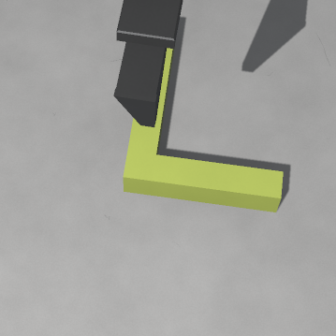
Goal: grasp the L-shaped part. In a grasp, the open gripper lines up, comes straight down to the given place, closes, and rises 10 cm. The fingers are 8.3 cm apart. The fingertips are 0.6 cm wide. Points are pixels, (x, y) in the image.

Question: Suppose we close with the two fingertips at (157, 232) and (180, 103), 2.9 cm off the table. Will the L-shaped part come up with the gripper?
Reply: No
